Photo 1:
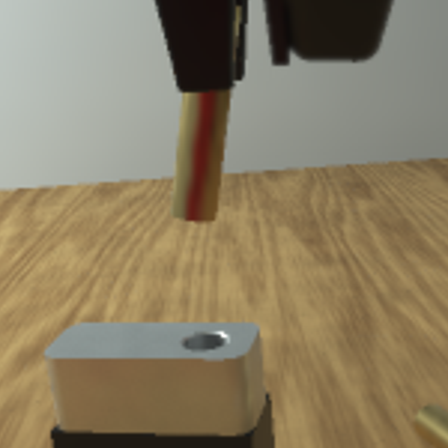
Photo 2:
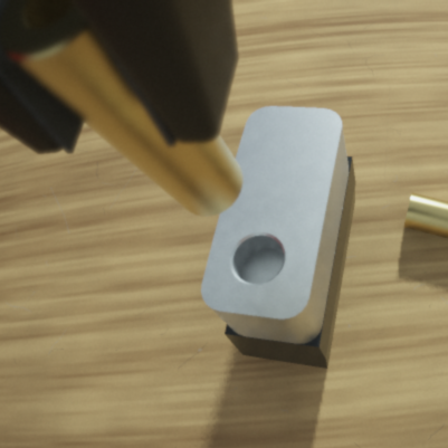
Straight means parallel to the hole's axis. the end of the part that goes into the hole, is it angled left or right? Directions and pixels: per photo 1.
left
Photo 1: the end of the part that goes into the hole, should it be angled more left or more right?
right
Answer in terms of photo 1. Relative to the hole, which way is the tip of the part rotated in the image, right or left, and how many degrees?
Left, 12 degrees
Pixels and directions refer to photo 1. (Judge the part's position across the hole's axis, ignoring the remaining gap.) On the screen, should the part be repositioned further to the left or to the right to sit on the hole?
It should be repositioned further to the left.
